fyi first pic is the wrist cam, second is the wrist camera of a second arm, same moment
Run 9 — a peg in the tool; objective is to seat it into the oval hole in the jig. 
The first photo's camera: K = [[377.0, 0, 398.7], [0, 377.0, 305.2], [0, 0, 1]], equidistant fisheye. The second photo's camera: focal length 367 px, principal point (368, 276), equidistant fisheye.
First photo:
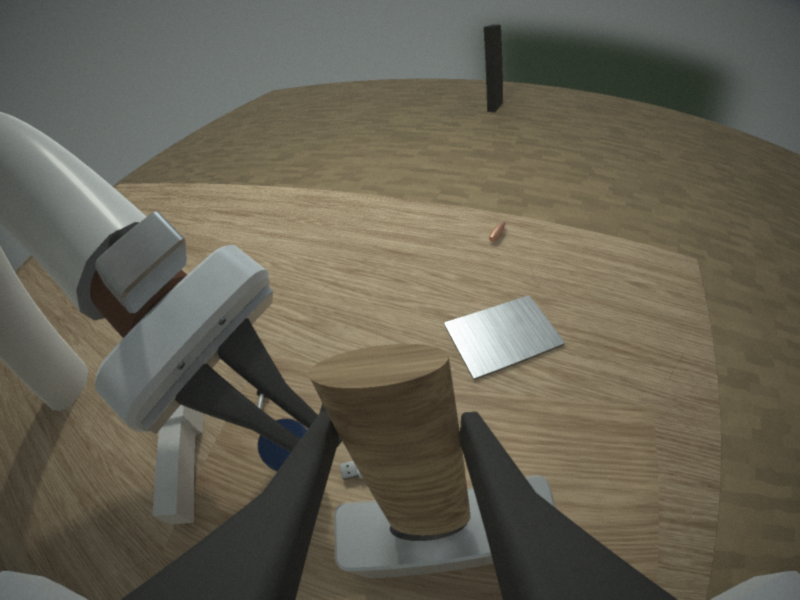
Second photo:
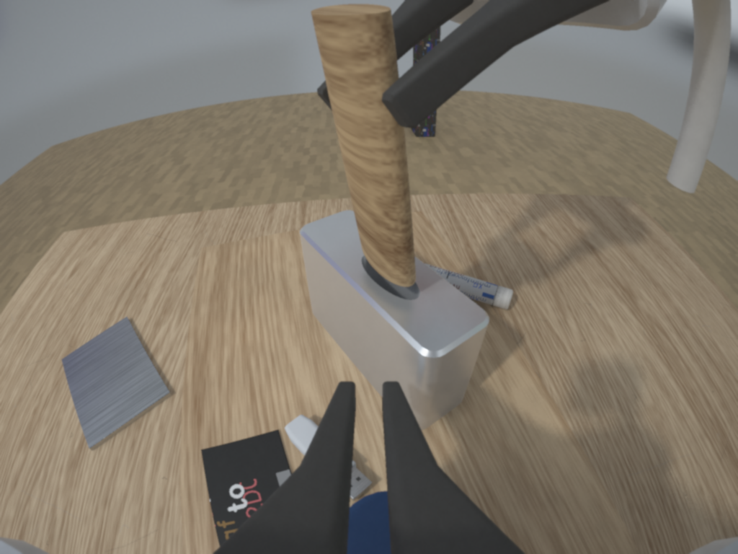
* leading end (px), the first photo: (429, 520)
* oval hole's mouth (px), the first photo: (428, 525)
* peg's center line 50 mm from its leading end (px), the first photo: (412, 470)
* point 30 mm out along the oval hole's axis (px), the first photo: (425, 512)
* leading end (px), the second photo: (387, 258)
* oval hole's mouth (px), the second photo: (389, 275)
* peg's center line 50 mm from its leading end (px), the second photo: (372, 164)
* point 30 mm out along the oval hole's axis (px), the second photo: (390, 219)
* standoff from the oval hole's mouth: 9.2 mm
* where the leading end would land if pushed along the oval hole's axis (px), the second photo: (386, 274)
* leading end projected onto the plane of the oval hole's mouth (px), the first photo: (430, 523)

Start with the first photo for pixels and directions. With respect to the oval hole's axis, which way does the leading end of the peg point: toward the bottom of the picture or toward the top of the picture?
down

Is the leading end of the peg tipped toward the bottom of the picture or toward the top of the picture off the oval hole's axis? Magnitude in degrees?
down, 11 degrees

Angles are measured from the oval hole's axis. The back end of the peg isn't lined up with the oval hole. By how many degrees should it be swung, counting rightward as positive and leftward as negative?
+4°

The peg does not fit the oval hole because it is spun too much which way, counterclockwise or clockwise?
clockwise

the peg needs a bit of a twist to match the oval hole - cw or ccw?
ccw

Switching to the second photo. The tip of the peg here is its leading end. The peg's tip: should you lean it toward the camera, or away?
toward
